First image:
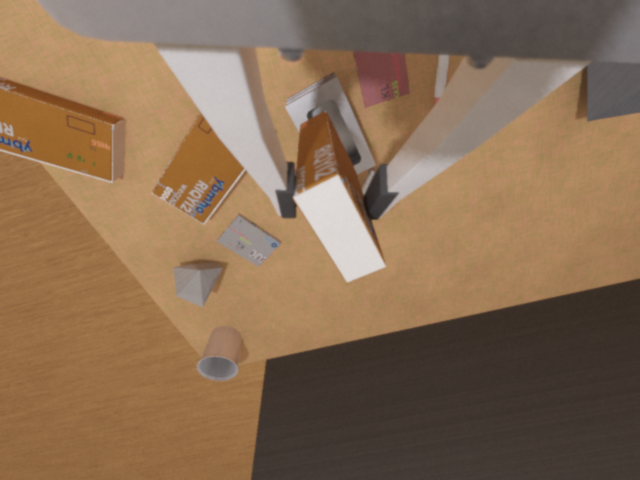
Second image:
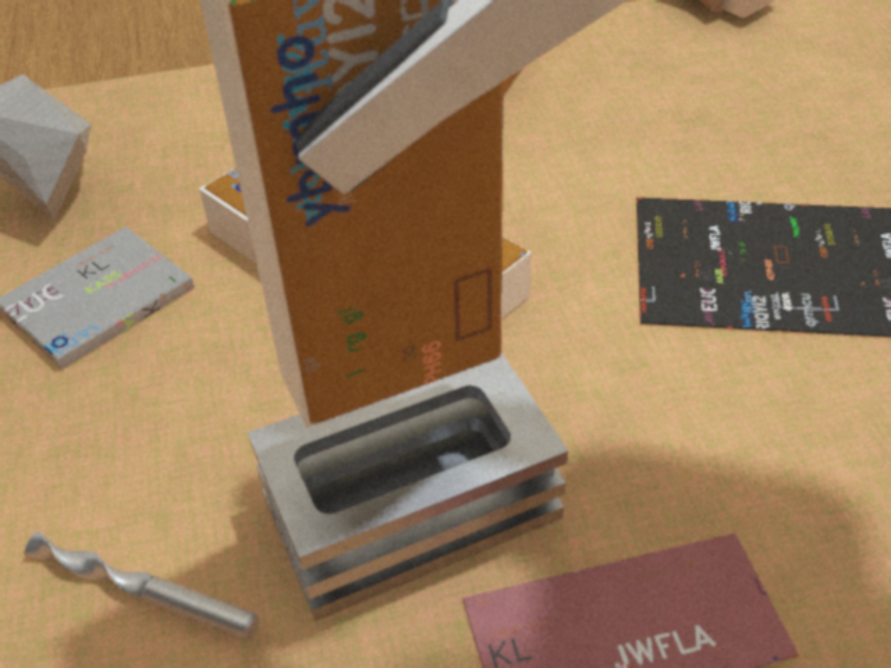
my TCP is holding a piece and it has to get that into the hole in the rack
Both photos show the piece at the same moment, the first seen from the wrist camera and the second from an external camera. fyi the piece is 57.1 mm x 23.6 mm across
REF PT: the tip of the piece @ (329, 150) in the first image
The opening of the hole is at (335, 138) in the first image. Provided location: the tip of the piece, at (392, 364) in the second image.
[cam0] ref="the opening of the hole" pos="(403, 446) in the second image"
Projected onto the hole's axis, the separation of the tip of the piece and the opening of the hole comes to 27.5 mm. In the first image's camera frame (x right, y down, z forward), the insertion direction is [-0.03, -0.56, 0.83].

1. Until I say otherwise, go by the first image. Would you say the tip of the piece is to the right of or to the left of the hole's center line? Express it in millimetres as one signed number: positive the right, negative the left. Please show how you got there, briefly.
Leading end at (329, 150), hole at (335, 138)
Gap along the axis ≈ 27.5 mm
Pushed straight in, it lands at (327, 140)
Its miss has a component of 7.9 px to the left
Scale that way ≈ 1.18 px/mm
Offset = 7.9 / 1.18 = 6.7 mm
Answer: -6.7

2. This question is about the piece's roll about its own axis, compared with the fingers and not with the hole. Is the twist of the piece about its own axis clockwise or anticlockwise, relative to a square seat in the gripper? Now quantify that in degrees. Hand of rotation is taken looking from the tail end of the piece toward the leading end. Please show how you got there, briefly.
Across its leading end, its midline runs from (316, 157) to (341, 144)
Square in the fingers, that would run from (315, 150) to (342, 151)
So it's rolled about 30° anticlockwise
Answer: 30° anticlockwise

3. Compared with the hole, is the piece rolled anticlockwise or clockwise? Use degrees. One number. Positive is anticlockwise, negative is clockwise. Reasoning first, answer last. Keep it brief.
Across its leading end, its midline runs from (316, 157) to (341, 144)
Matched to the hole, that would run from (316, 157) to (341, 144)
So it's rolled about 0°
Answer: 0

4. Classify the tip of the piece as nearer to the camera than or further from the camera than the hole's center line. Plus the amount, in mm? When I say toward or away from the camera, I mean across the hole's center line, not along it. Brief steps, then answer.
The first image: leading end at (329, 150), hole at (335, 138)
The second image: leading end at (392, 364), hole at (403, 446)
Let g be the gap along the axis, d the offset away from the first image's camera, and s the offset to the right in the first image
s ≈ -6.7 mm
In the first image it looks 7.9 mm out along the axis: 0.29 g + 0.96 d + 0.04 s = 7.9
In the second image it looks 22.3 mm out along the axis: 0.62 g - 0.04 d - 0.78 s = 22.3
Solving: g = 27.6 mm, d = 0.2 mm
Answer: 0.2 mm further
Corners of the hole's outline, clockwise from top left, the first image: (304, 113), (333, 97), (363, 161), (336, 174)
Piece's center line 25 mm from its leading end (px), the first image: (331, 162)
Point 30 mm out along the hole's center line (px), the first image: (337, 149)
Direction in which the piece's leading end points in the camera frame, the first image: [-0.03, -0.56, 0.83]
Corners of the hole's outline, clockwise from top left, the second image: (288, 449), (477, 380), (517, 442), (319, 519)
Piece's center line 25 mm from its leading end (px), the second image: (386, 298)
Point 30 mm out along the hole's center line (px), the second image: (396, 376)
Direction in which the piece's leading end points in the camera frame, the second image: [0.02, 0.70, 0.71]
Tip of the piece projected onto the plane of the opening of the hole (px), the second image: (399, 428)
